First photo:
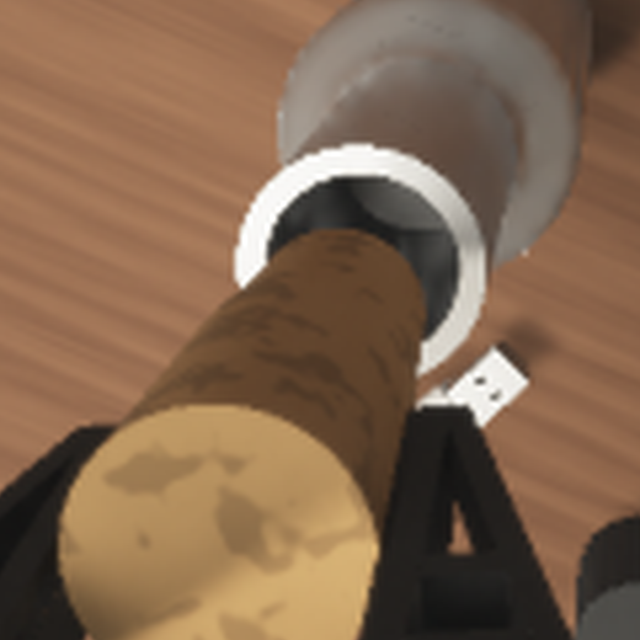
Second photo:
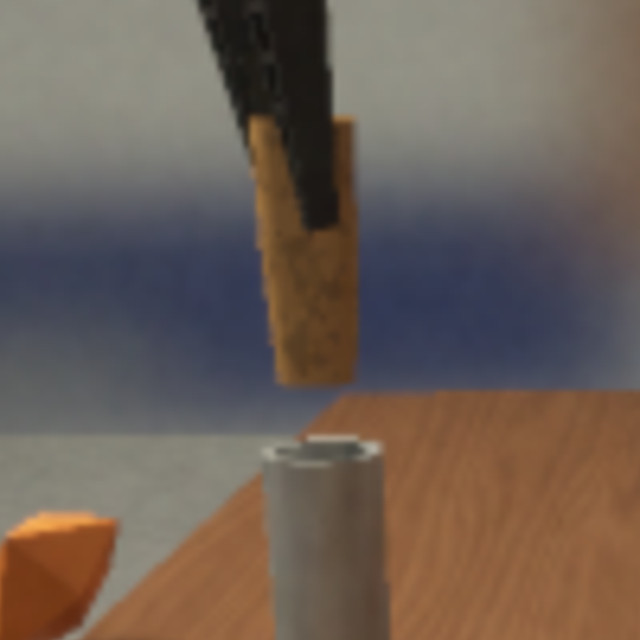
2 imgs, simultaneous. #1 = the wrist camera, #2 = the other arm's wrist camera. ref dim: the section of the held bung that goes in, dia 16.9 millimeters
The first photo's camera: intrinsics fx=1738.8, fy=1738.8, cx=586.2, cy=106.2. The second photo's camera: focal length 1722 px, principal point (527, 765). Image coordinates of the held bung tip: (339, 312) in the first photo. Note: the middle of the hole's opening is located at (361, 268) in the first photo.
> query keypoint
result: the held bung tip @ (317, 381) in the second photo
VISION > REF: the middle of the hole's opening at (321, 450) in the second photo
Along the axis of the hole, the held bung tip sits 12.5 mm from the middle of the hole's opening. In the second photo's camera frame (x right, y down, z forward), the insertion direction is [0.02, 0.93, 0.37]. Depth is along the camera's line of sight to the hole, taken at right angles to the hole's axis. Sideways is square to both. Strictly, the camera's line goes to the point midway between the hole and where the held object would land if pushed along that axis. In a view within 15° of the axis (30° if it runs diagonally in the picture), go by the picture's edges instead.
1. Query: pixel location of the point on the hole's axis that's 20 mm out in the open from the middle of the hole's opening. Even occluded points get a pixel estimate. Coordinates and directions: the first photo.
(324, 343)
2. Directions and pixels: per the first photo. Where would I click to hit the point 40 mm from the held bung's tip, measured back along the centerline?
(234, 523)
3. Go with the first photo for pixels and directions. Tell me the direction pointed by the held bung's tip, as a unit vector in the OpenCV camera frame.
[0.01, -0.19, 0.98]
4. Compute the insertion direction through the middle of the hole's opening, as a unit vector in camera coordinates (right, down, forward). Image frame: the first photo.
[0.02, -0.20, 0.98]
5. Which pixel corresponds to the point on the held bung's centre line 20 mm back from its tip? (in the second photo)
(310, 265)
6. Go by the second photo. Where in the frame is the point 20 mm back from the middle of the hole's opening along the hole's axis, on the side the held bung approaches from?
(314, 338)
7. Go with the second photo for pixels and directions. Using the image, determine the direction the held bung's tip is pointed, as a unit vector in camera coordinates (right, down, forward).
[0.01, 0.93, 0.38]
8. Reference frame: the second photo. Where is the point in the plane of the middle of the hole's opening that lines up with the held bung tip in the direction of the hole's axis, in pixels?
(322, 450)
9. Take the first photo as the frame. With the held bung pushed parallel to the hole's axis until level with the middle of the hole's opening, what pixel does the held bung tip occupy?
(361, 267)
